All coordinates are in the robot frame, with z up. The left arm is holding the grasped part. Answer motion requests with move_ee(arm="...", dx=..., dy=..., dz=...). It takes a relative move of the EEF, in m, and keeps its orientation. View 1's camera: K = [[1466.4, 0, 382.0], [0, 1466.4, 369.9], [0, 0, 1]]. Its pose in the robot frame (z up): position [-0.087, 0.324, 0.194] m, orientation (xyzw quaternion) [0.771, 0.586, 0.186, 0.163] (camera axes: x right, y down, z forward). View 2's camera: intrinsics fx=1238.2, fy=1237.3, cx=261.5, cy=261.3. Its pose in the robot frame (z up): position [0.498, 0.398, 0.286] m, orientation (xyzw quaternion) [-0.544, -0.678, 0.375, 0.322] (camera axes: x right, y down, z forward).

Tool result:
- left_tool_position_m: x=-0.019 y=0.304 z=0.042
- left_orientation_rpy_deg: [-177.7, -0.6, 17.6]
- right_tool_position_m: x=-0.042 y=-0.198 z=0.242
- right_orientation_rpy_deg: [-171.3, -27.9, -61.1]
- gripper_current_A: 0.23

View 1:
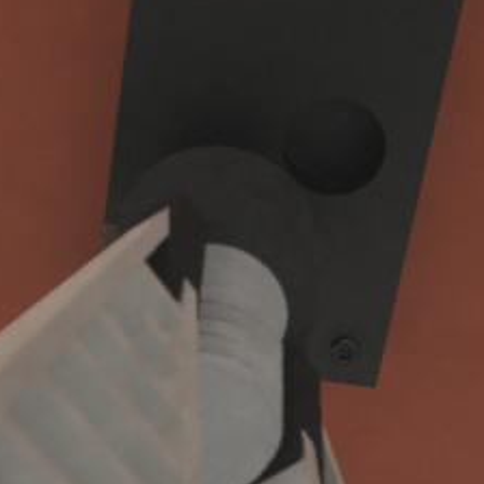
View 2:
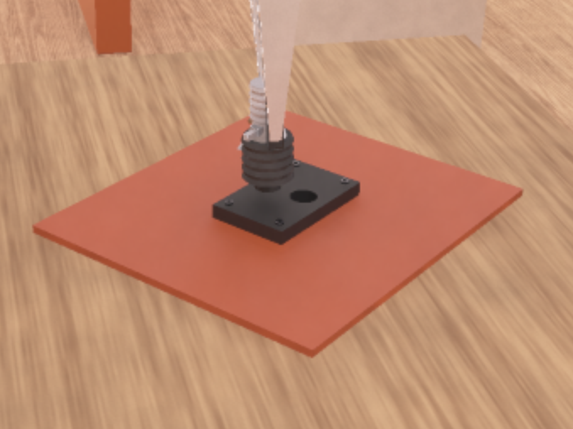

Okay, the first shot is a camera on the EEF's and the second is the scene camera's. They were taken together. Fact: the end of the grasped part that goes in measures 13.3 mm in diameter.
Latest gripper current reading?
0.23 A
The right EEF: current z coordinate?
0.242 m
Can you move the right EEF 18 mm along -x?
move_ee(arm="right", dx=-0.018, dy=0.000, dz=0.000)
